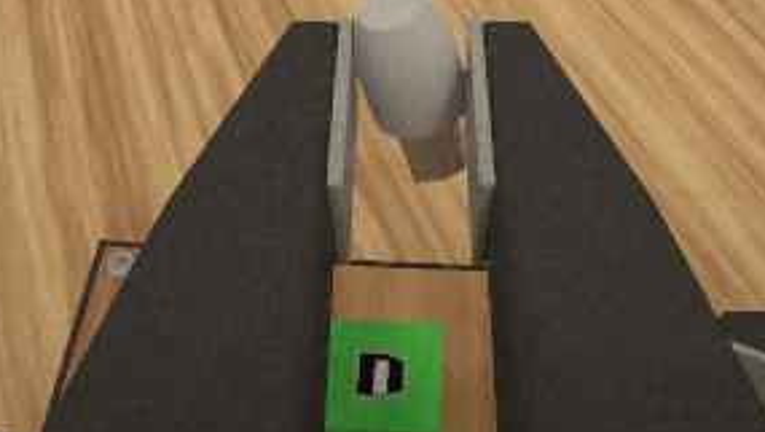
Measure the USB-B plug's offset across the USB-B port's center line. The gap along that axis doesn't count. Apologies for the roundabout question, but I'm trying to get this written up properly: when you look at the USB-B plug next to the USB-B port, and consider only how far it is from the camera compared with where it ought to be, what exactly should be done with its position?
Move it closer to the camera

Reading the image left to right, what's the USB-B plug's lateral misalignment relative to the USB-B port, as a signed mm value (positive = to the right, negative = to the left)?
+9 mm

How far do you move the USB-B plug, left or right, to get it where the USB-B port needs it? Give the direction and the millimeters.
9 mm left

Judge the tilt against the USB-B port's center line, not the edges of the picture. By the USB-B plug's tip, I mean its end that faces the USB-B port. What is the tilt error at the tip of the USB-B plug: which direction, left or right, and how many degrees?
Right, 13°
